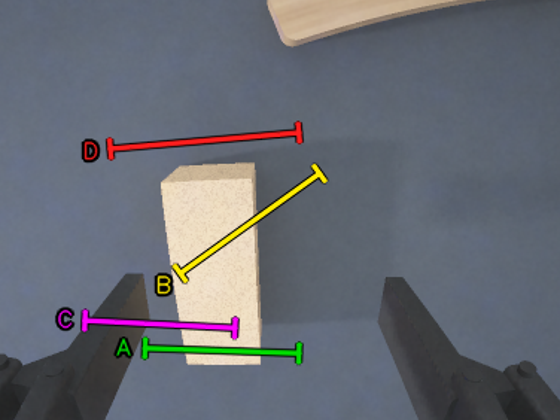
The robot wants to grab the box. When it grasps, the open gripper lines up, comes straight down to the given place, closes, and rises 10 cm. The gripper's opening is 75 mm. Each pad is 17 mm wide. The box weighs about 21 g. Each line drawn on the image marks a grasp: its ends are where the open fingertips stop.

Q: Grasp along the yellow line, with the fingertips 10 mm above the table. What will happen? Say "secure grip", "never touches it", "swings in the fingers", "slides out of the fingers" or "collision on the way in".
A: collision on the way in
